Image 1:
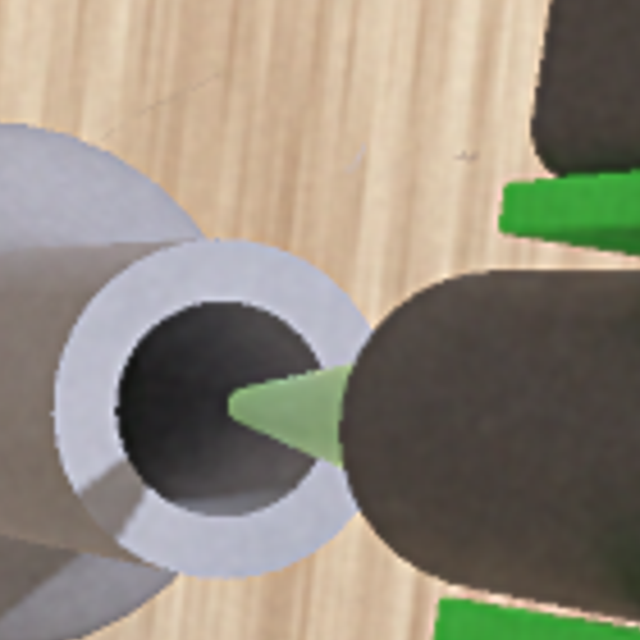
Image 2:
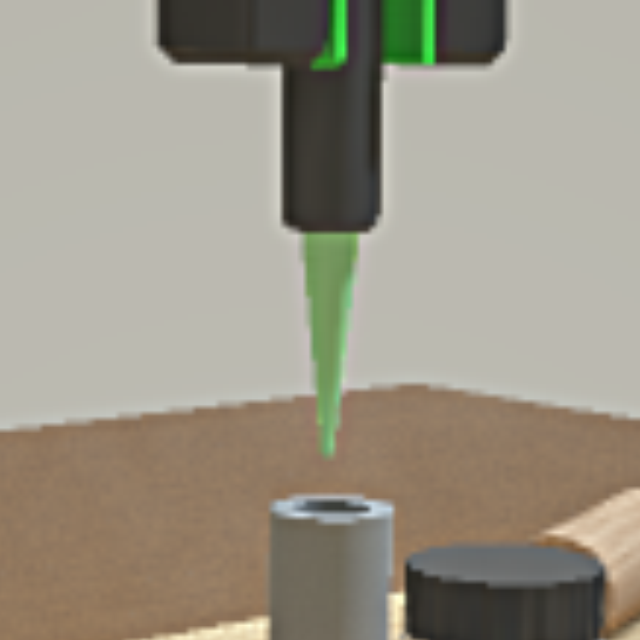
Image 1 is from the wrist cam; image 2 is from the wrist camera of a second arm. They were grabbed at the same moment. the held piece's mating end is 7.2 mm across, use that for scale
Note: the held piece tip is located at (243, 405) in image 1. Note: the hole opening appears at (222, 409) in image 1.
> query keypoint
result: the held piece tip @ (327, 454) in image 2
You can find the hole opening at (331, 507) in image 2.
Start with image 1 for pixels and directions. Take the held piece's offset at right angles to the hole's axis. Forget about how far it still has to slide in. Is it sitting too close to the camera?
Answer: Yes
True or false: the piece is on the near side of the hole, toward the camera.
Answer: True
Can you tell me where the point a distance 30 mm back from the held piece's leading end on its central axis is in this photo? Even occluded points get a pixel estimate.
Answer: (515, 432)
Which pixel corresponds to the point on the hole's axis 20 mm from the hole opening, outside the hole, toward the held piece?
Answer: (383, 422)
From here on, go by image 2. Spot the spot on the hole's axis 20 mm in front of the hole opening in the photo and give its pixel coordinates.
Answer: (334, 346)
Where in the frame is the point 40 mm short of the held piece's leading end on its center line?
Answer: (332, 121)
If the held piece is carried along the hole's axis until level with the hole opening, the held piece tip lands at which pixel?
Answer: (326, 506)
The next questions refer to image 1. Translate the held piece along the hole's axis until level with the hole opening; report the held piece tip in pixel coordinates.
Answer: (196, 401)
